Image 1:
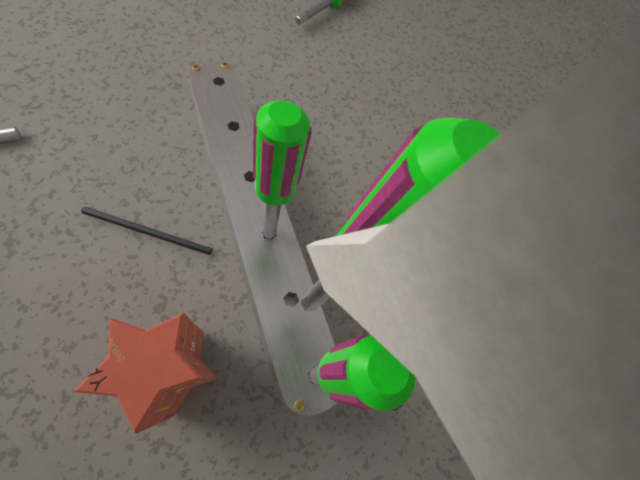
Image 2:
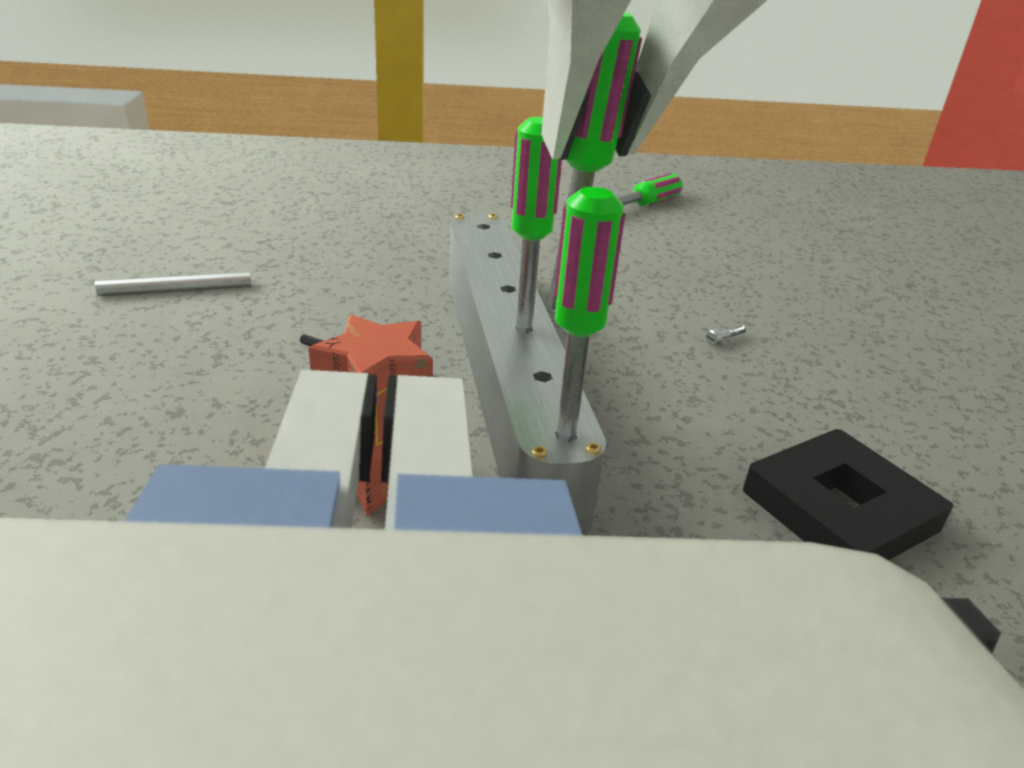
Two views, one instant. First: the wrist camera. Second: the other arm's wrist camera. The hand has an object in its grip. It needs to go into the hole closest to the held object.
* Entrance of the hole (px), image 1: [291, 299]
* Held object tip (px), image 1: [308, 303]
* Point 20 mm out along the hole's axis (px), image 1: [296, 288]
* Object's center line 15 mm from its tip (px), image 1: [320, 293]
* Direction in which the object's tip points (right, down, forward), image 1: [-0.27, 0.38, 0.88]
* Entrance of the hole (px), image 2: [542, 376]
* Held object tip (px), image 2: [557, 307]
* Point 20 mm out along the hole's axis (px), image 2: [547, 327]
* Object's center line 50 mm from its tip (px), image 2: [587, 154]
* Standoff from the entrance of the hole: 32.3 mm
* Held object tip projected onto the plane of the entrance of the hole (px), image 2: [548, 391]
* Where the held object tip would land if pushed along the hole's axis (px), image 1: [297, 318]
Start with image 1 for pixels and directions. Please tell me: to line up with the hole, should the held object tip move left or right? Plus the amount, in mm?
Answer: Left, 3.0 mm
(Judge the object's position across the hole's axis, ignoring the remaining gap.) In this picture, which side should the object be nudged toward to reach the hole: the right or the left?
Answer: It should be nudged toward the left.
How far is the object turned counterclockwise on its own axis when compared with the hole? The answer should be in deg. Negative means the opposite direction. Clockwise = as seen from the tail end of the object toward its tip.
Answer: +10
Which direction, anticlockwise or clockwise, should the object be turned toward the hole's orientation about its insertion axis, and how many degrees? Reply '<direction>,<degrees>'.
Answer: clockwise,10
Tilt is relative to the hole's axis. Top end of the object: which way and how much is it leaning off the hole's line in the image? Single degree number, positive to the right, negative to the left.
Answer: 5°
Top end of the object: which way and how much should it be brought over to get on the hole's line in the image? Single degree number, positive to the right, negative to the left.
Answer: -5°
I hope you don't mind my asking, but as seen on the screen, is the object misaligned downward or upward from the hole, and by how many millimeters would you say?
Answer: Downward, 8.6 mm
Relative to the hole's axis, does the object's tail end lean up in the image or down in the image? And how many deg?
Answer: 0°
